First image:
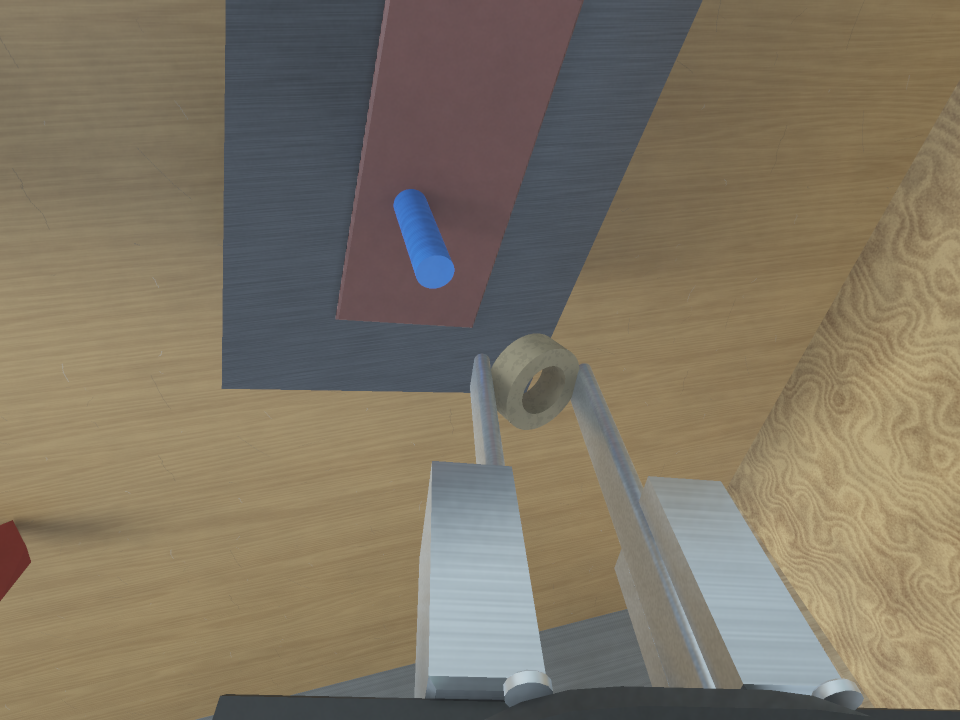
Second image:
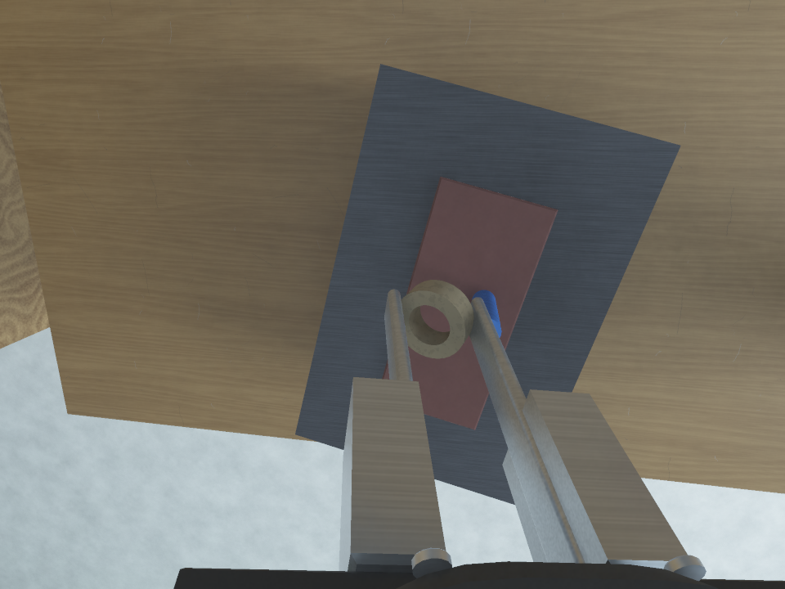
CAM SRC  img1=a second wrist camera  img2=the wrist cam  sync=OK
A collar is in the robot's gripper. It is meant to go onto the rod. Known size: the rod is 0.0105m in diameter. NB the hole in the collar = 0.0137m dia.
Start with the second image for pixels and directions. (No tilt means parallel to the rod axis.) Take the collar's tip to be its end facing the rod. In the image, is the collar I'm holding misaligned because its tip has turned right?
Yes

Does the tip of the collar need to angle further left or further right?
Further left

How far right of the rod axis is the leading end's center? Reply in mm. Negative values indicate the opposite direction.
-16.3

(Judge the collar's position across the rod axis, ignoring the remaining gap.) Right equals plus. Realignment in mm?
16.3 mm

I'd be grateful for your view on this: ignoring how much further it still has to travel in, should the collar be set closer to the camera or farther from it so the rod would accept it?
farther

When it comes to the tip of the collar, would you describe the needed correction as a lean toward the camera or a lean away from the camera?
Away

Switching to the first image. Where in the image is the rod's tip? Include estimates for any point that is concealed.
[435, 272]

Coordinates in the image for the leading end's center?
[522, 373]

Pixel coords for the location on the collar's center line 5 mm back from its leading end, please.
[534, 382]

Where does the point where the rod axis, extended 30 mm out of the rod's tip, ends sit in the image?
[461, 344]

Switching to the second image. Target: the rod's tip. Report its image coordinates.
[487, 331]

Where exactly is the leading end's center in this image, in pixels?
[439, 313]

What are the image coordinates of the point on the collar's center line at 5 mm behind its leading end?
[433, 319]

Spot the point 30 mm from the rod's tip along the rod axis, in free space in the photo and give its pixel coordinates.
[491, 366]

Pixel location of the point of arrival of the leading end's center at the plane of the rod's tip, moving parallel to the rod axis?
[443, 289]

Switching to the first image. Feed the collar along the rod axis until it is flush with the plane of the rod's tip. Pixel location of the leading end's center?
[494, 310]
